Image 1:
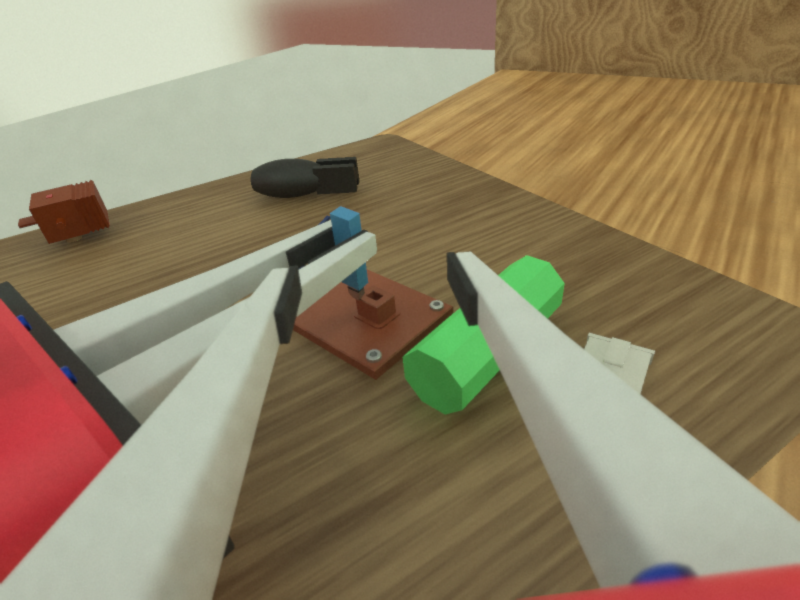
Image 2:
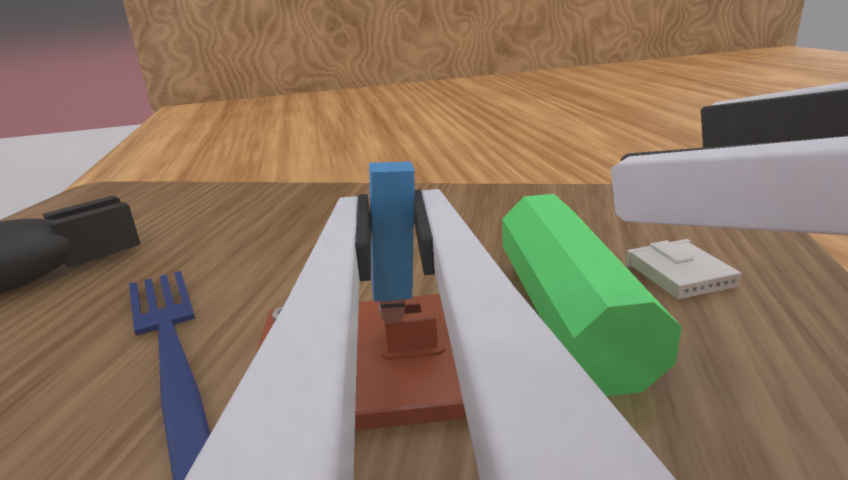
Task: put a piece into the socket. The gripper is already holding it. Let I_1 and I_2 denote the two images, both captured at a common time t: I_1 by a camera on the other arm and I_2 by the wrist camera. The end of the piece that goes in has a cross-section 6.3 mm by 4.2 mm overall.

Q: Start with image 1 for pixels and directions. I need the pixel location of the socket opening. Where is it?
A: [374, 295]

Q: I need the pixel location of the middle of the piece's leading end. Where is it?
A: [357, 297]

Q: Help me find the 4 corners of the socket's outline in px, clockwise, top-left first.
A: [365, 295], [372, 290], [383, 295], [376, 300]

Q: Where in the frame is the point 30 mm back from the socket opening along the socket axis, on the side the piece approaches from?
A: [366, 236]

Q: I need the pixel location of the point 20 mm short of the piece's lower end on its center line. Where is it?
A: [351, 262]

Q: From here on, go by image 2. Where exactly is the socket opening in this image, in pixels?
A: [409, 308]

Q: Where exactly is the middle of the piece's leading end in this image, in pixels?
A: [392, 321]

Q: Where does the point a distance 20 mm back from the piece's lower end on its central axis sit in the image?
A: [391, 256]

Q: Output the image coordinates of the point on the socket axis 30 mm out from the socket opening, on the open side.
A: [400, 208]

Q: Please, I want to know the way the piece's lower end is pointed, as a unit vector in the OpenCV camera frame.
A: [-0.02, 0.89, 0.46]

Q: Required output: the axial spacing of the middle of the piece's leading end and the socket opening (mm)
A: 0

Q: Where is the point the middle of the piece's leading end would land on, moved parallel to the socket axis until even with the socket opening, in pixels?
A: [392, 322]

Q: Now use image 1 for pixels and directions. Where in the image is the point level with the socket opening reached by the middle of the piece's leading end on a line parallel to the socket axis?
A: [357, 298]

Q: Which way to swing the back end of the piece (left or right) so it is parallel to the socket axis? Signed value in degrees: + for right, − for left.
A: -1

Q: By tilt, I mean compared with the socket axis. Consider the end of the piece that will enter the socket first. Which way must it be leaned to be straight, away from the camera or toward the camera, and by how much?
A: Toward the camera, 6°

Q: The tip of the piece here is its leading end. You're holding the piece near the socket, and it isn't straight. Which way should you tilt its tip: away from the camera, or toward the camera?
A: toward

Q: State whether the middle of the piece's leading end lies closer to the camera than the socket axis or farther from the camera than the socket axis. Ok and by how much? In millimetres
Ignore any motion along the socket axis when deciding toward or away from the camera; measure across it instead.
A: 0 mm

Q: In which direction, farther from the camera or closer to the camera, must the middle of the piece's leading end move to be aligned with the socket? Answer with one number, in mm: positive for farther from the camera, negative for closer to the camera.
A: 0

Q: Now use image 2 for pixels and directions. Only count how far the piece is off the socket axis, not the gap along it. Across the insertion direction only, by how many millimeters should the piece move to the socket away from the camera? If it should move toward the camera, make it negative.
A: +6 mm
